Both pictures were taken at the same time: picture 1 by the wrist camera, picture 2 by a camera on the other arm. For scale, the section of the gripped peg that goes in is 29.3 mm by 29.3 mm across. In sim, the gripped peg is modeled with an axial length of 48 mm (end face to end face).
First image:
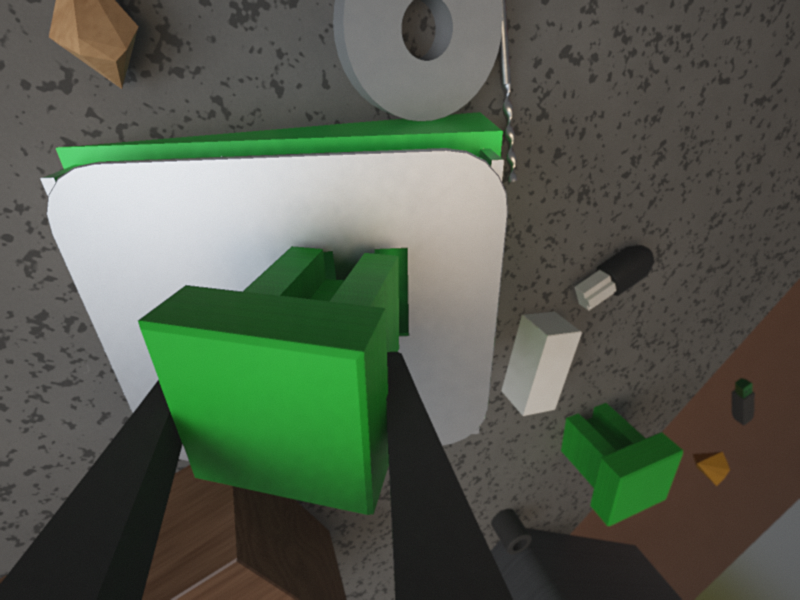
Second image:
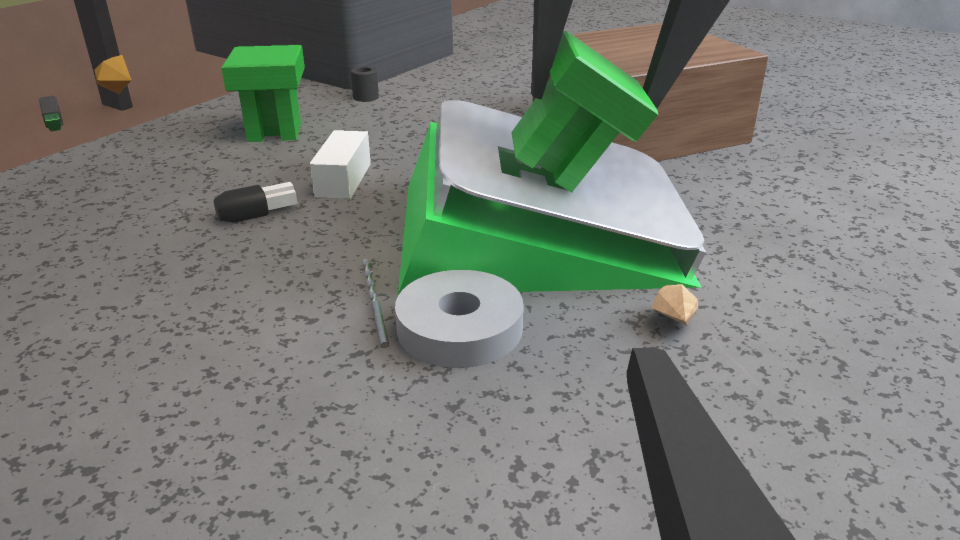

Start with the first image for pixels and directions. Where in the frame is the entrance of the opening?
(357, 297)

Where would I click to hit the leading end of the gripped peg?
(347, 299)

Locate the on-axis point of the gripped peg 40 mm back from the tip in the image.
(282, 397)

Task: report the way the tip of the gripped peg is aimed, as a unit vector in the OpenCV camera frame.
[0.23, -0.50, 0.84]

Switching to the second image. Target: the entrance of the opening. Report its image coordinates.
(531, 167)

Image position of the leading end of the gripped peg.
(540, 161)

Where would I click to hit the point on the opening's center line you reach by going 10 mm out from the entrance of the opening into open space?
(538, 147)

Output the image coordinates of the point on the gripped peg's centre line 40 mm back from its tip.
(597, 86)

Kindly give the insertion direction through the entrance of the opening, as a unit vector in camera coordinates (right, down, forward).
[-0.29, 0.82, 0.49]

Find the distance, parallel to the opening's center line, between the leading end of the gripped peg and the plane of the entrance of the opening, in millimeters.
4.5 mm

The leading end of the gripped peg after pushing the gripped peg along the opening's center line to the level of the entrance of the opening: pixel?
(537, 170)

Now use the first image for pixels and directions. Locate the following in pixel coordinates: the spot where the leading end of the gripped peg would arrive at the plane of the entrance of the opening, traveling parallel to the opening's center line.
(348, 291)

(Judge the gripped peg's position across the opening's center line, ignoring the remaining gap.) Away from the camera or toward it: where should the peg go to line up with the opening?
Away from it

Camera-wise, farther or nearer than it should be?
Nearer

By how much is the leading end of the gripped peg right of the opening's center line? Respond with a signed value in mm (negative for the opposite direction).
-2.8

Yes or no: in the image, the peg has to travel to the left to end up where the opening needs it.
No

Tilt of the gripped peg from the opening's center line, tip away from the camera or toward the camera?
Toward

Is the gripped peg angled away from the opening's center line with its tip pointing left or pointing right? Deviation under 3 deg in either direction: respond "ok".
Right

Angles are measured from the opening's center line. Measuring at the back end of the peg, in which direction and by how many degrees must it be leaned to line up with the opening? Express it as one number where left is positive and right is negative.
-17°

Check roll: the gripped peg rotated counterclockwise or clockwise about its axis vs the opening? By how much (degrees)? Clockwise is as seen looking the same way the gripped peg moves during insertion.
Clockwise, 1 deg
